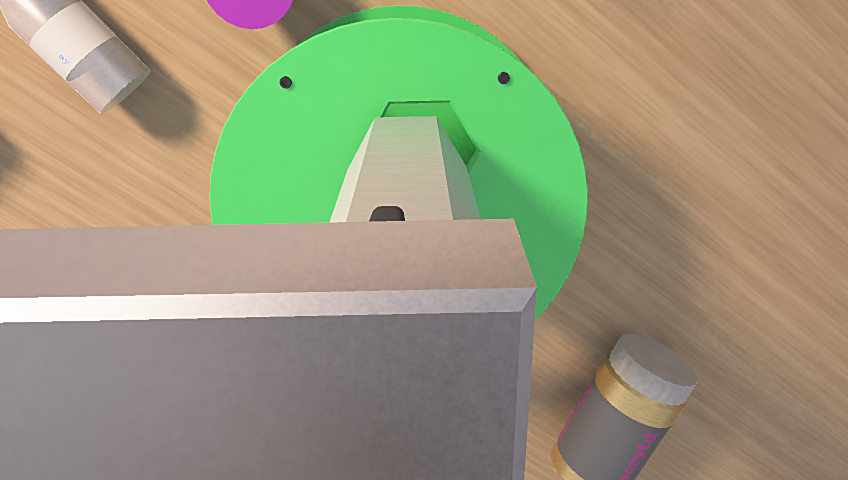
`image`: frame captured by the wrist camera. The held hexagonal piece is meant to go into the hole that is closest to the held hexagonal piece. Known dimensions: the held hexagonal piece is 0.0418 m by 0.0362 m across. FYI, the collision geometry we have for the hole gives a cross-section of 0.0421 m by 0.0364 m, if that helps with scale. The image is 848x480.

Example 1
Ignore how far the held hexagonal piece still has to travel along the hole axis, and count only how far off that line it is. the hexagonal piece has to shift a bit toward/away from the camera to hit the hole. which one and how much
toward, 2.3 mm

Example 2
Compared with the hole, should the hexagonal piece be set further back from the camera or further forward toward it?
Further forward

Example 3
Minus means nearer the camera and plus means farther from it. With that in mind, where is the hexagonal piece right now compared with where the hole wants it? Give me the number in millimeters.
+2.3 mm

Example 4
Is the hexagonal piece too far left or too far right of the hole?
left

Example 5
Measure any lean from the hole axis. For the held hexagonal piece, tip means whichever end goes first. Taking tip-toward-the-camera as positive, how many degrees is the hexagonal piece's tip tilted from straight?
-2 degrees

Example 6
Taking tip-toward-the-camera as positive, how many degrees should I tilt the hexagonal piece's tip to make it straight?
2 degrees

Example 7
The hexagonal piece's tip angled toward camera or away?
away
